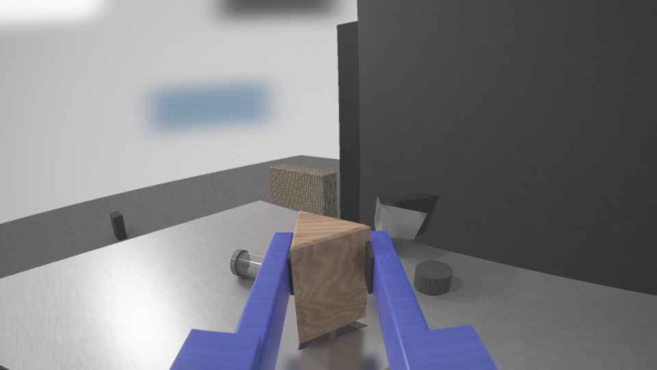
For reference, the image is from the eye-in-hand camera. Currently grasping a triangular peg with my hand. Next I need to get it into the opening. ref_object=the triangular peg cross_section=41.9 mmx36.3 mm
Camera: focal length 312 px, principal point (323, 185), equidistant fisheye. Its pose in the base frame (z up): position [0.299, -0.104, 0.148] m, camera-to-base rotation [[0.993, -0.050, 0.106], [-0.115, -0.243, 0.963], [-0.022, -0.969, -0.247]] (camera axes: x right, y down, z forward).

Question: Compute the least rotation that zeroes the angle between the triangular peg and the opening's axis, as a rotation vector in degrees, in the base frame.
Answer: [-4, 1, 0]
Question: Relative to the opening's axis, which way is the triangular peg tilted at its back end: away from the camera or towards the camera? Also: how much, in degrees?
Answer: 5 degrees towards
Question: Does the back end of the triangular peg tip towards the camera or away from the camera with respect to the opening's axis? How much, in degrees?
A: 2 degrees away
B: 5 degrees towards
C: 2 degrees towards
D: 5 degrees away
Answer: B
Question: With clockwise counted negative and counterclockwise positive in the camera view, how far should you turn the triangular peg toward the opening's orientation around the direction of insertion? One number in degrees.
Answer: -3°
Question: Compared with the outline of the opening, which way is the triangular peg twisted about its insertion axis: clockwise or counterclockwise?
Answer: It's twisted counterclockwise.
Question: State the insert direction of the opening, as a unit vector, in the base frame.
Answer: [0.00, 0.00, -1.00]
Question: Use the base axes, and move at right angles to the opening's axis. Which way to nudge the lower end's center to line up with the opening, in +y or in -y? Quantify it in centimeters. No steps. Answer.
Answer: 0.1 cm -y
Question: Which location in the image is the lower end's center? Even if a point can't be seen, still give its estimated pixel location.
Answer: (323, 319)
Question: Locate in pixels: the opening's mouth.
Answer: (324, 325)
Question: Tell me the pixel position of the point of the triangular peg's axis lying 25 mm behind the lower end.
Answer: (322, 284)
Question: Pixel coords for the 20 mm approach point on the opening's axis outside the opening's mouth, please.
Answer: (323, 297)
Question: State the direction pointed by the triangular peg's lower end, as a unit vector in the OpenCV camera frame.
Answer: [0.02, 0.95, 0.32]
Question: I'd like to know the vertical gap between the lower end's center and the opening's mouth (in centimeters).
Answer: 0.4
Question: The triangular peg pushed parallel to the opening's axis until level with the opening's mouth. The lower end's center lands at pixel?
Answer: (323, 324)
